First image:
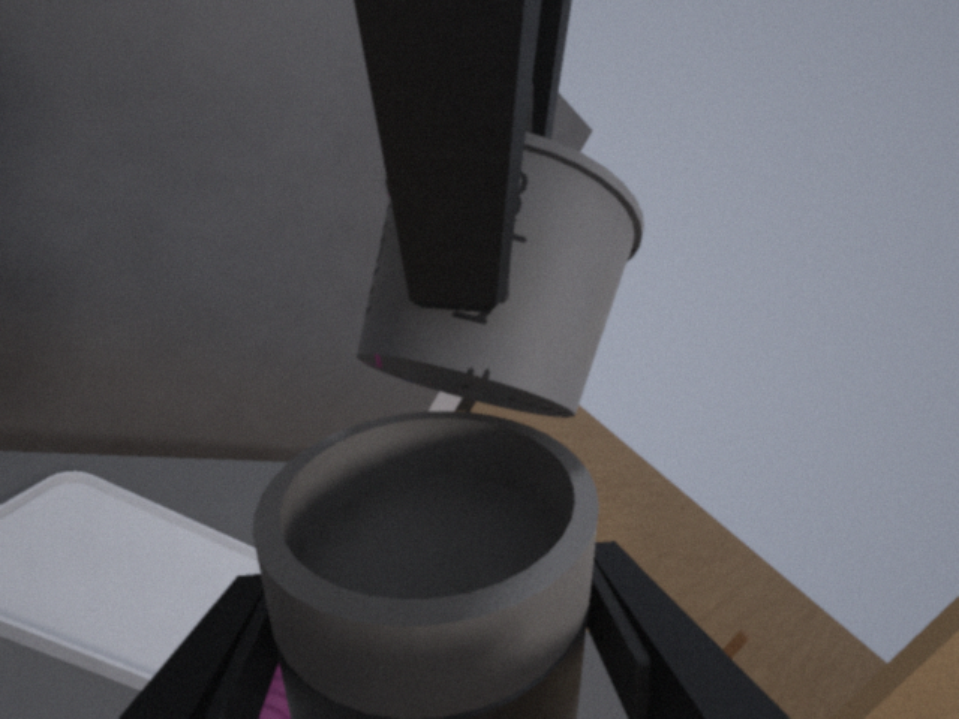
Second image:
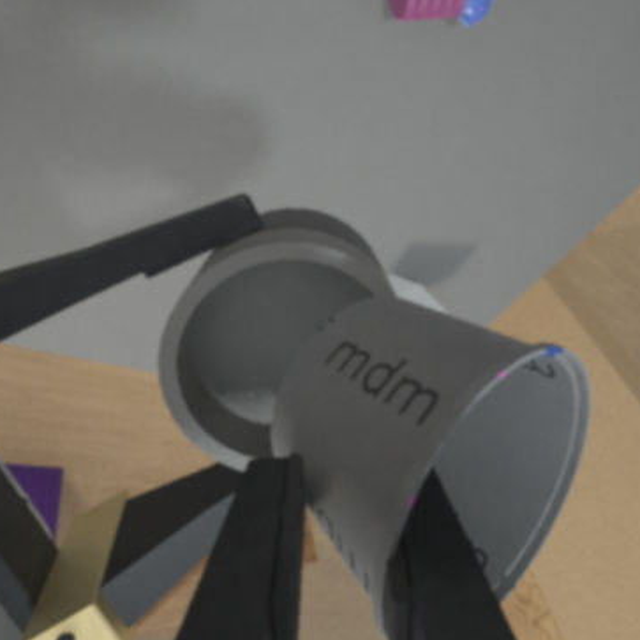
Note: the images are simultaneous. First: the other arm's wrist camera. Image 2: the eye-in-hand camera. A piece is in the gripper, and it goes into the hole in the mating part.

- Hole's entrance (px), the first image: (431, 482)
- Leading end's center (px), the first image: (465, 388)
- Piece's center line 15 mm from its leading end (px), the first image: (484, 317)
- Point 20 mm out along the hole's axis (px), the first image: (427, 378)
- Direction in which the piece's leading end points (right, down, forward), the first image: [-0.26, 0.95, -0.18]
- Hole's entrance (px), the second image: (290, 364)
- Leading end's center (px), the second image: (361, 391)
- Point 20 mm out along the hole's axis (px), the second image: (288, 409)
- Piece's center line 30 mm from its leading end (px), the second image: (467, 471)
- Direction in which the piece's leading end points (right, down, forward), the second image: [-0.67, -0.25, 0.70]
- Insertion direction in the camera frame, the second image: [-0.17, -0.19, 0.97]
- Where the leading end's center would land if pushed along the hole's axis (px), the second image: (356, 366)
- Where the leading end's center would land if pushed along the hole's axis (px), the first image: (466, 442)

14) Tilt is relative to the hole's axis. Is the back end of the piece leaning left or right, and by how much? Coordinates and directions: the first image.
Right, 17°

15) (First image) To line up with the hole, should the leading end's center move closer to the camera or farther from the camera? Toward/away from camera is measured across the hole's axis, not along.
Closer

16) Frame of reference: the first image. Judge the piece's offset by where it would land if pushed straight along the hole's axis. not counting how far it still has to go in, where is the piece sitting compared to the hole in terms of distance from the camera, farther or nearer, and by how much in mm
farther, 13.6 mm

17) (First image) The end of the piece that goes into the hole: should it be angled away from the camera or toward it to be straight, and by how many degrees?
Away from the camera, 29°

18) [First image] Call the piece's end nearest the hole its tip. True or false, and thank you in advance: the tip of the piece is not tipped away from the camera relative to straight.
True
